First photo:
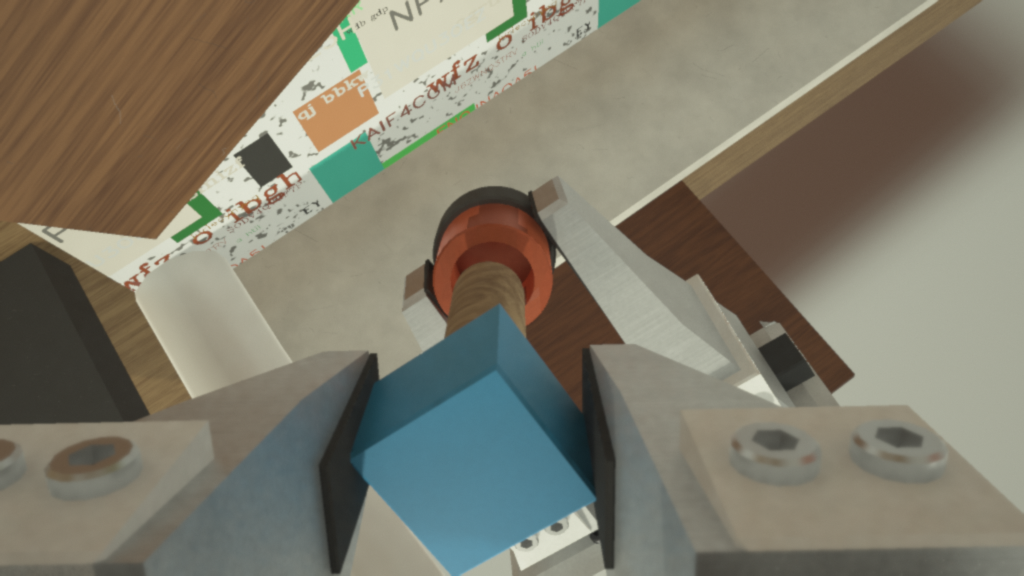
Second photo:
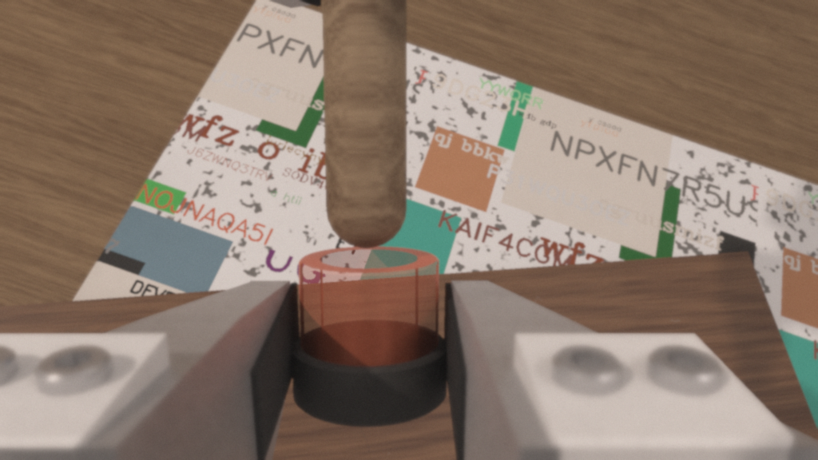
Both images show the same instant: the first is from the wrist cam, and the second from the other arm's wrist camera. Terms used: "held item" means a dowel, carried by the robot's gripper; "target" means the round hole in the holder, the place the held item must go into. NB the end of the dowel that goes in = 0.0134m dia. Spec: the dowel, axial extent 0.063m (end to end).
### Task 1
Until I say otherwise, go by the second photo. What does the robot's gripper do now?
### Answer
It's lined up and straight, so guide it straight in.
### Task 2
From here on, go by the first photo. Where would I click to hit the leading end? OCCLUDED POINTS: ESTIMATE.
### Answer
(489, 284)
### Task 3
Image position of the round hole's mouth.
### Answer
(492, 281)
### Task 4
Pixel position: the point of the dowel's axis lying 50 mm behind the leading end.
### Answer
(478, 420)
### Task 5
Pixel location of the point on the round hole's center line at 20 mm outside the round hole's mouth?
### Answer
(489, 323)
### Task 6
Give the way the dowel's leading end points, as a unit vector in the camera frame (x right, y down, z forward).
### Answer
[0.01, -0.37, 0.93]
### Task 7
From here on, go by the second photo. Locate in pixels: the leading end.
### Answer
(366, 246)
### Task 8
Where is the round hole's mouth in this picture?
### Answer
(369, 258)
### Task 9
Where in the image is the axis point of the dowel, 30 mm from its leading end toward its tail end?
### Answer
(365, 64)
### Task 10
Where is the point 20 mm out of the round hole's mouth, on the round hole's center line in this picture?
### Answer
(368, 138)
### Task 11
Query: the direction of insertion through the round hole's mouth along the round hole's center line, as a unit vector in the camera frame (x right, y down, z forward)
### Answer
[0.00, 0.99, 0.15]
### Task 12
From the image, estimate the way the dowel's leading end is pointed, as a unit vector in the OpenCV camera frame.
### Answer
[0.00, 0.99, 0.15]
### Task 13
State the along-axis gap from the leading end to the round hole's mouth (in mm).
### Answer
2 mm
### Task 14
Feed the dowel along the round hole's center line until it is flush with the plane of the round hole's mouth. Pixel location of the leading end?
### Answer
(367, 257)
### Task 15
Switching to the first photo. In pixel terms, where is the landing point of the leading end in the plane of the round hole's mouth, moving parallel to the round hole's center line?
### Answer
(489, 281)
